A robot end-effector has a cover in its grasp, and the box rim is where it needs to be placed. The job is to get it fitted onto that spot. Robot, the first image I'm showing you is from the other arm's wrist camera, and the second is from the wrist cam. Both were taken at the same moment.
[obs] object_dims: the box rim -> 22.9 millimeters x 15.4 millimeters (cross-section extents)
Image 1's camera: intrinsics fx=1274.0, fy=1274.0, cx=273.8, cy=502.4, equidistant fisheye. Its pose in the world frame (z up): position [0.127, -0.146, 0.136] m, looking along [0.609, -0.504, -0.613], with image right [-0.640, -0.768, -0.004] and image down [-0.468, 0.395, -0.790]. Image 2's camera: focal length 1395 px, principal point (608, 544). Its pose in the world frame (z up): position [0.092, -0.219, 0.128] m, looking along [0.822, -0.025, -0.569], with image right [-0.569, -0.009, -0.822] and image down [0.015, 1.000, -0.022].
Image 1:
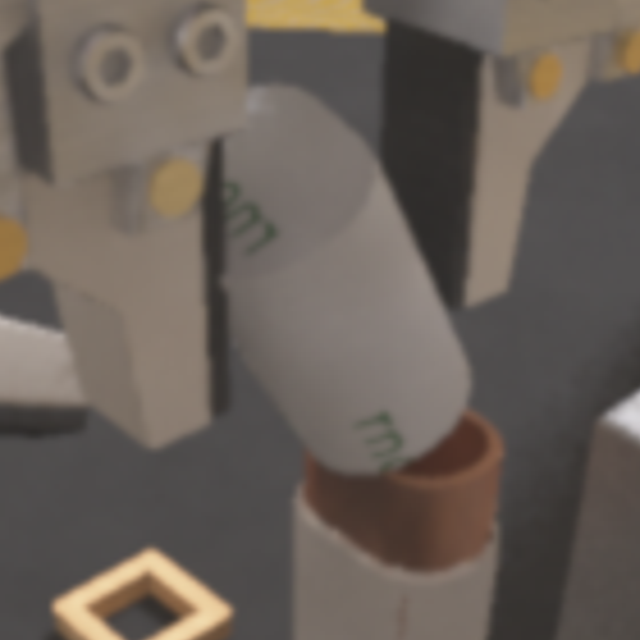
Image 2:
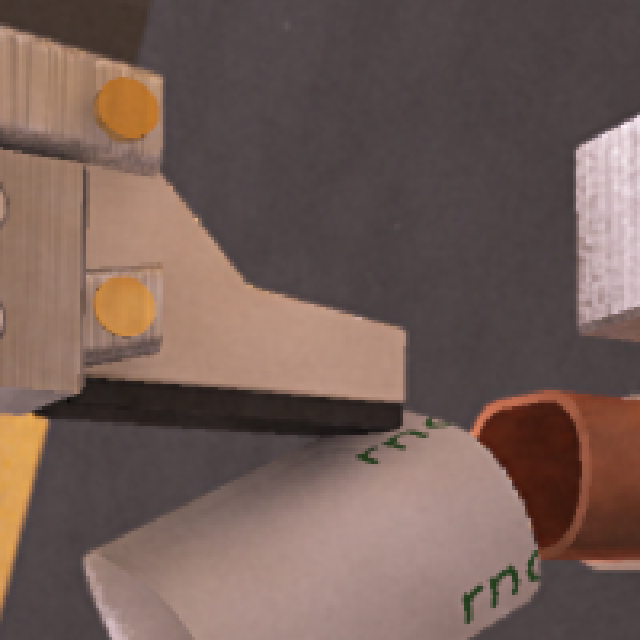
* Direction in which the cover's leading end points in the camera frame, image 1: [0.37, 0.51, 0.77]
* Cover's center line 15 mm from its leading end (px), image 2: (317, 578)
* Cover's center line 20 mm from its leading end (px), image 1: (294, 250)
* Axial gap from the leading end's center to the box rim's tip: 6 mm
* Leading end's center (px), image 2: (451, 503)
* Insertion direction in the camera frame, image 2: [0.82, 0.02, 0.57]
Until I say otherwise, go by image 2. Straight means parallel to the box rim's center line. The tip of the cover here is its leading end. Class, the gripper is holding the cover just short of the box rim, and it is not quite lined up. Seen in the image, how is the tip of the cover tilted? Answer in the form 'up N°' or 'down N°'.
up 28°
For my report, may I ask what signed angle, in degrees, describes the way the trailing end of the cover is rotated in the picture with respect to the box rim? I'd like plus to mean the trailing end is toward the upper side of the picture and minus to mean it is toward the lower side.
-28°
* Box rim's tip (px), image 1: (402, 425)
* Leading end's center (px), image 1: (363, 375)
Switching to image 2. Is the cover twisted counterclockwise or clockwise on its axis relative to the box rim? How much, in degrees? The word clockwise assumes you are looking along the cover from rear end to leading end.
Clockwise, 16°
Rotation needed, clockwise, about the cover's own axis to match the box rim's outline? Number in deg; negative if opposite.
-16
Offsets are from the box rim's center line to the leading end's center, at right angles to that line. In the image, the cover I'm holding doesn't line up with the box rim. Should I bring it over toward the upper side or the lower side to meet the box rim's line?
upper
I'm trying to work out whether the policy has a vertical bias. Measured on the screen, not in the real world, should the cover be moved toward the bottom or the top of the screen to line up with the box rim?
Top
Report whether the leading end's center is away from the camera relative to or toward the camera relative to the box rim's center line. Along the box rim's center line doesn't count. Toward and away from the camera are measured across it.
Away
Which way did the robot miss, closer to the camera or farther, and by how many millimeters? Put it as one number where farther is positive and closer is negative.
+3 mm
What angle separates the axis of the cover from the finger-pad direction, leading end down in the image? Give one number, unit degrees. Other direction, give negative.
-28
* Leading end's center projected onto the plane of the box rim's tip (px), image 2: (502, 505)
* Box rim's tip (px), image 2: (522, 477)
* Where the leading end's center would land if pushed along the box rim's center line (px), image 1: (361, 419)
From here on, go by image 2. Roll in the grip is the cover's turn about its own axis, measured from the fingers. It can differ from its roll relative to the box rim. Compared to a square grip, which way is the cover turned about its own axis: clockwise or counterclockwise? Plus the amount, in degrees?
Clockwise, 16°
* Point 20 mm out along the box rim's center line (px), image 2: (322, 465)
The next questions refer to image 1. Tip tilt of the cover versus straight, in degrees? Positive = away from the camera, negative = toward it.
+21°
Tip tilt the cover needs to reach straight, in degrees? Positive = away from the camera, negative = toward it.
-21°
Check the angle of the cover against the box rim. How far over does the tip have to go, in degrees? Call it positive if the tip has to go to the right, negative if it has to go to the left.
-20°
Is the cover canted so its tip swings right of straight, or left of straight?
Right
